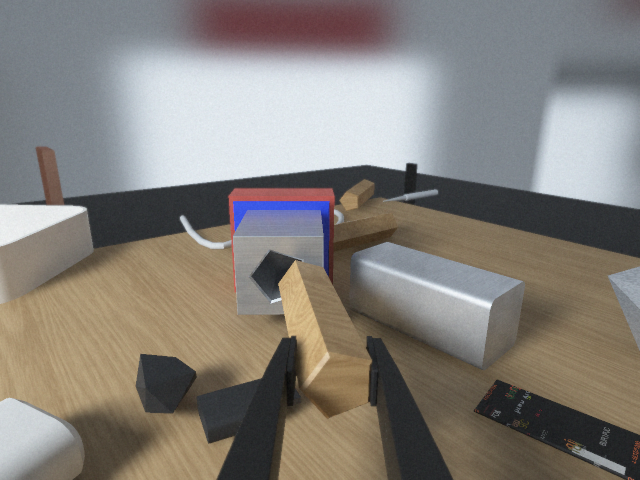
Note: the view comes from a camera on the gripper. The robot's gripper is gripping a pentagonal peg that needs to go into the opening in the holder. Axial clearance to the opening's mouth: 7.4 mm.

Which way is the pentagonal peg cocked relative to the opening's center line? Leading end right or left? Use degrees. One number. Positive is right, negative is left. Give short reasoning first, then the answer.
Leading end at (303, 281)
50 mm back along its center line: (320, 329)
If it were straight, that would be at (301, 334)
The difference has a component of 18.0 px right
At about 2.71 px/mm, that's 18.0 / 2.71 = 6.6 mm
Its tail end leans asin(6.6 / 50) = 8° that way, so its leading end points left
=> -8
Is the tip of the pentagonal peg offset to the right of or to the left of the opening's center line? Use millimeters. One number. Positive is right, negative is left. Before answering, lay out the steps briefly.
Leading end at (303, 281), opening at (279, 276)
Gap along the axis ≈ 7.4 mm
Pushed straight in, it lands at (303, 275)
Its miss has a component of 23.6 px right
Scale that way ≈ 2.03 px/mm
Offset = 23.6 / 2.03 = 11.6 mm
=> 11.6
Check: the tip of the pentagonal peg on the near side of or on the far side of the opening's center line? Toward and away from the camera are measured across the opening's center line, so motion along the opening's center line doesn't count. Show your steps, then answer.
Leading end at (303, 281), opening at (279, 276)
Gap along the axis ≈ 7.4 mm
Pushed straight in, it lands at (303, 275)
Its miss has a component of 3.5 px to the near side
Scale that way ≈ 1.88 px/mm
Offset = 3.5 / 1.88 = 1.9 mm
=> Near side
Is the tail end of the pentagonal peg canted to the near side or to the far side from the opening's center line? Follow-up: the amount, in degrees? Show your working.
Leading end at (303, 281)
50 mm back along its center line: (320, 329)
If it were straight, that would be at (301, 334)
The difference has a component of 6.1 px to the near side
At about 2.41 px/mm, that's 6.1 / 2.41 = 2.5 mm
Its tail end leans asin(2.5 / 50) = 3° that way, so its leading end points to the far side
=> 3 degrees to the near side
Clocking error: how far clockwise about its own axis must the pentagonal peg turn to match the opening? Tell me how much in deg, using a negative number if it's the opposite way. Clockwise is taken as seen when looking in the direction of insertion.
0
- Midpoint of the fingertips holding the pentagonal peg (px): (331, 352)
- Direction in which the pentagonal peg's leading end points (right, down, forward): [-0.18, -0.27, 0.94]
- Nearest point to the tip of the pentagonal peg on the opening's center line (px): (278, 282)
